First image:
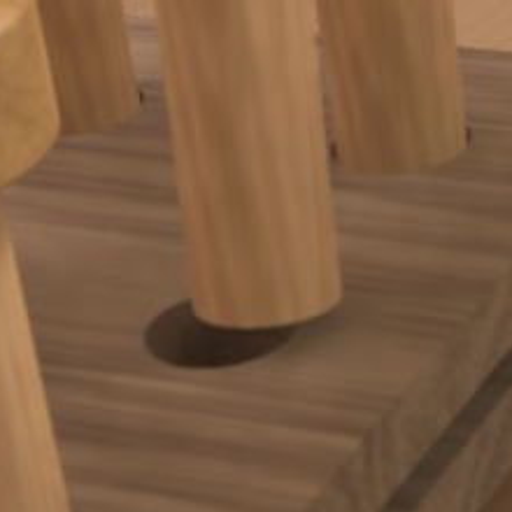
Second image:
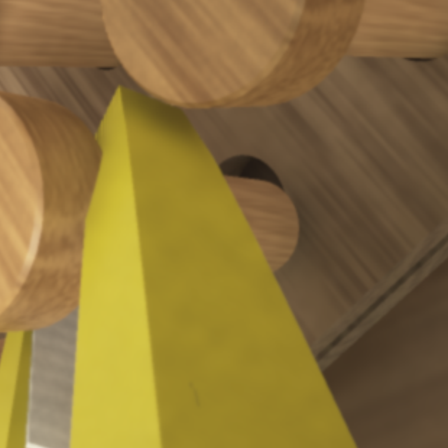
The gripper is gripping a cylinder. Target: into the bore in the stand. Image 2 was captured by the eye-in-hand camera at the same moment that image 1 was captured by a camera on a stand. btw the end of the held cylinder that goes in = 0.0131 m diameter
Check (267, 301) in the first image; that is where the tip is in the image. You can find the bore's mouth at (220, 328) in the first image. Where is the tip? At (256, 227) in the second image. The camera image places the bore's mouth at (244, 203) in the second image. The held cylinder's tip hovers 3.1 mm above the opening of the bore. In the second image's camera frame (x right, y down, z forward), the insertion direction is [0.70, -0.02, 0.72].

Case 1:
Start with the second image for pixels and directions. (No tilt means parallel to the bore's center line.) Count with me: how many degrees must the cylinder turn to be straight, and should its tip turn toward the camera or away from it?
5.9 degrees, toward the camera.

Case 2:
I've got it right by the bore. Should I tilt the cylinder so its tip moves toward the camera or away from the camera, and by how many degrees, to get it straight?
Tip toward the camera, 5.9°

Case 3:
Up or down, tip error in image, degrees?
Down 7.2°

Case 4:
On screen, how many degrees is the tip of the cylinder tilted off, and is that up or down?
7.2°, down

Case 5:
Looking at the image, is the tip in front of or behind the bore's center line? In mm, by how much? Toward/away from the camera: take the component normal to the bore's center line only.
in front, 3.3 mm

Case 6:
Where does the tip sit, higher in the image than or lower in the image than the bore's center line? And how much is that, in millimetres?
lower, 3.6 mm

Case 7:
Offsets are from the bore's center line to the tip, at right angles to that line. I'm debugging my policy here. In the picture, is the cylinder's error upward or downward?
Downward
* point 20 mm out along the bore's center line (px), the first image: (186, 124)
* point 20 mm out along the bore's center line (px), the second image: (156, 217)
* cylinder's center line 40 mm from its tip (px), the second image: (72, 215)
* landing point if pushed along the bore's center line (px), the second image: (268, 225)
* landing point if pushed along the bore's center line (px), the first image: (272, 331)

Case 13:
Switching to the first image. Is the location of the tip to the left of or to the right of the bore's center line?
right

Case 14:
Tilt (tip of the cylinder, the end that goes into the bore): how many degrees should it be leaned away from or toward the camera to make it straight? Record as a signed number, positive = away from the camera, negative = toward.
9.0°

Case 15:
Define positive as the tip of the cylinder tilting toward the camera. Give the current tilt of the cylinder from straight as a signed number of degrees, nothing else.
9.0
